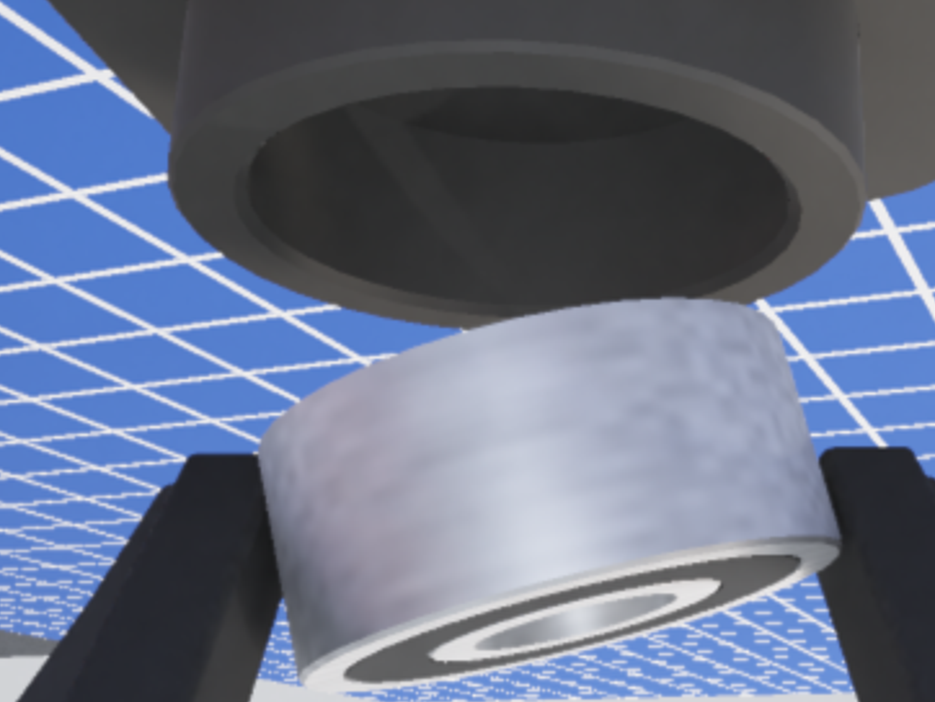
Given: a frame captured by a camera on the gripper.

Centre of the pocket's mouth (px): (519, 223)
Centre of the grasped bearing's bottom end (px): (524, 404)
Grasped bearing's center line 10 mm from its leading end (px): (563, 570)
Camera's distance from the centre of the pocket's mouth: 8.6 cm
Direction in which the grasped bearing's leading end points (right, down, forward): [-0.24, -0.92, 0.31]
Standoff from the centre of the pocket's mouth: 9.8 mm
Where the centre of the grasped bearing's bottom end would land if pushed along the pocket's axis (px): (529, 249)
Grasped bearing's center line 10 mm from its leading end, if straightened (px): (518, 574)

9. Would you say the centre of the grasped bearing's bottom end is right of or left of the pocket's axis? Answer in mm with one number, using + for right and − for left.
0.7

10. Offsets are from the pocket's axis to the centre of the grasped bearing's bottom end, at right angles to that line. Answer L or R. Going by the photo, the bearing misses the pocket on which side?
R

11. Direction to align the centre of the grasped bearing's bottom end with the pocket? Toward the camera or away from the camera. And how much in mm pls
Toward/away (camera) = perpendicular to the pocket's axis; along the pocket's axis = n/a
Toward, 4.0 mm

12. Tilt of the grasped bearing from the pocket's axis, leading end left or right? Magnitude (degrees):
Left, 14.8°

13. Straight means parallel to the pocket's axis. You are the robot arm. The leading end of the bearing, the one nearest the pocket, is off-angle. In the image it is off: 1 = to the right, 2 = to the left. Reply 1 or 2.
2
